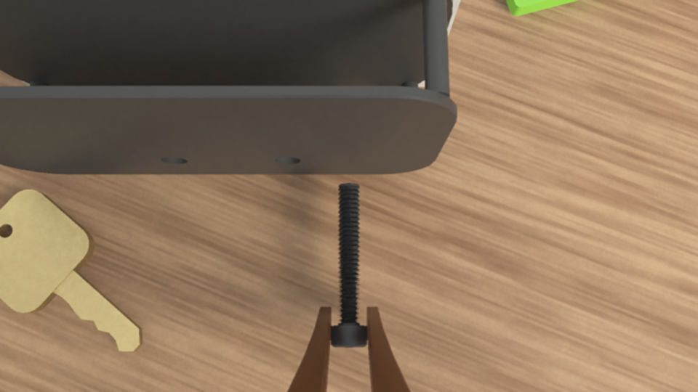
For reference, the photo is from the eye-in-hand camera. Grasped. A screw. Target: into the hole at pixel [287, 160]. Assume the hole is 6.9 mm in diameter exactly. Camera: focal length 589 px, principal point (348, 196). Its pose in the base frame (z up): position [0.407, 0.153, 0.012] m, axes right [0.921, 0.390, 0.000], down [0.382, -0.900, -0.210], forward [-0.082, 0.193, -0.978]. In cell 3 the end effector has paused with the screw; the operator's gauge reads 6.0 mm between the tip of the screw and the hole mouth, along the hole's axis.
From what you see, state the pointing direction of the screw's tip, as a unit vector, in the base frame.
[-0.39, 0.92, 0.00]
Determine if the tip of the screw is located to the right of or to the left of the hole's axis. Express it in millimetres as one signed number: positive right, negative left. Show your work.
Tip at (348, 185), hole at (287, 160)
Gap along the axis ≈ 6.0 mm
Pushed straight in, it lands at (348, 163)
Its miss has a component of 61.2 px right
Scale that way ≈ 3.74 px/mm
Offset = 61.2 / 3.74 = 16.4 mm
Final answer: 16.4
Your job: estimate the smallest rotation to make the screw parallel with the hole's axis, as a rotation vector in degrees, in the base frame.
[0, 0, 0]
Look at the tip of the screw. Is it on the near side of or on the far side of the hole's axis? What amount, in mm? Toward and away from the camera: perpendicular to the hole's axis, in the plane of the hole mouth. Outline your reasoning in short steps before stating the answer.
Tip at (348, 185), hole at (287, 160)
Gap along the axis ≈ 6.0 mm
Pushed straight in, it lands at (348, 163)
Its miss has a component of 2.4 px to the far side
Scale that way ≈ 0.99 px/mm
Offset = 2.4 / 0.99 = 2.4 mm
Final answer: far side, 2.4 mm
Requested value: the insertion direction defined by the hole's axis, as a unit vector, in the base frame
[-0.39, 0.92, 0.00]
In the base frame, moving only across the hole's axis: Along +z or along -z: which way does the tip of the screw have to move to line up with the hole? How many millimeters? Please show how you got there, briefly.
Move right ≈ -16.4 mm, along [0.92, 0.39, -0.05]
Move to the far side ≈ -2.4 mm, along [-0.05, -0.02, -1.00]
z: -16.4 × -0.05 + -2.4 × -1.0 = 3.2 mm
Final answer: +z, 3.2 mm
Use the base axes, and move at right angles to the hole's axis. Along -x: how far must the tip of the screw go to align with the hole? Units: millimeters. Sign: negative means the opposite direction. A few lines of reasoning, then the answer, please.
Move right ≈ -16.4 mm, along [0.92, 0.39, -0.05]
Move to the far side ≈ -2.4 mm, along [-0.05, -0.02, -1.00]
x: -16.4 × 0.92 + -2.4 × -0.05 = -15.0 mm
Final answer: 15.0
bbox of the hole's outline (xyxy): [274, 157, 300, 164]
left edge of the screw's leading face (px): (338, 185)
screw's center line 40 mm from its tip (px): (348, 338)
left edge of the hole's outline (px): (274, 160)
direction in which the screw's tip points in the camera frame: [0.00, -0.98, 0.21]
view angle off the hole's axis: 75°
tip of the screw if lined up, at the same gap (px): (287, 182)
